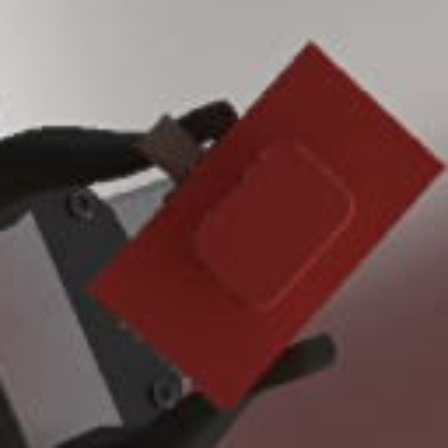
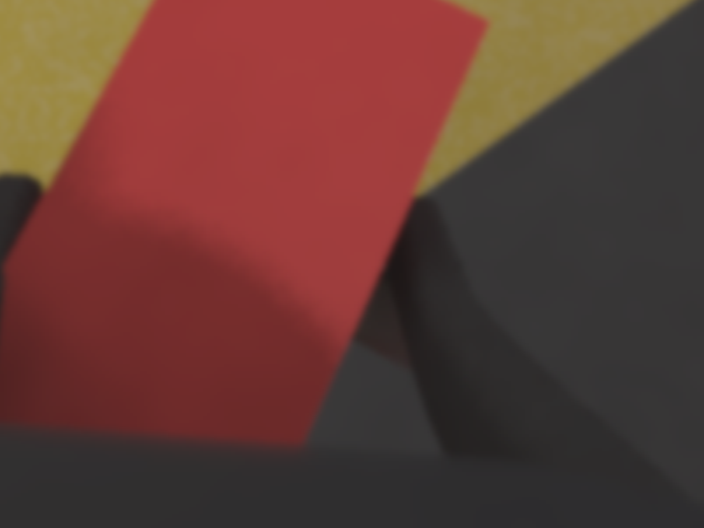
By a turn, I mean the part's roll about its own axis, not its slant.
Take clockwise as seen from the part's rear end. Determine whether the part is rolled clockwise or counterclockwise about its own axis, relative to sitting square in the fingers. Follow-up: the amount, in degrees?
Clockwise, 25.2°
